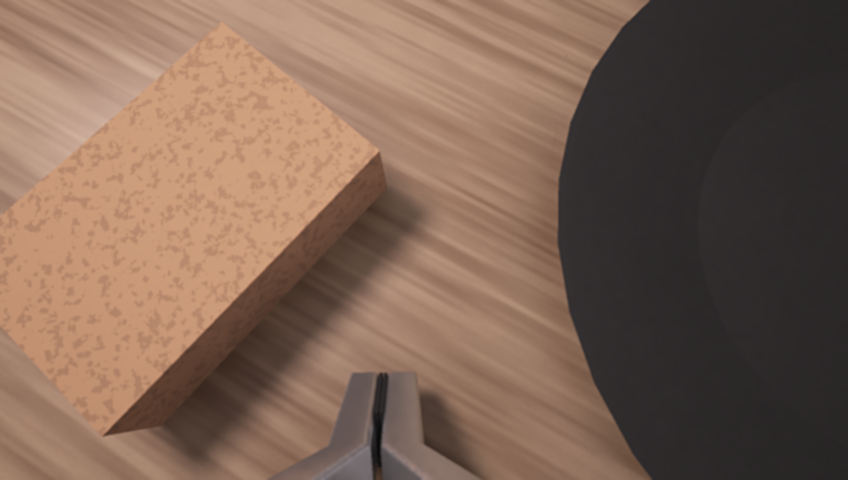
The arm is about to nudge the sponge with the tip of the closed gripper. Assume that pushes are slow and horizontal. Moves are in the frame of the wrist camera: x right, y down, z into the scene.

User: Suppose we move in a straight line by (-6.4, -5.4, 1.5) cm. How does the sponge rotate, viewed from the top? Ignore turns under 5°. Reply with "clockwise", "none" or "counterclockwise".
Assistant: none

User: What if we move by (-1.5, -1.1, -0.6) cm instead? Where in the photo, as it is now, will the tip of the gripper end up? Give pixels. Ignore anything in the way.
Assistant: (331, 367)
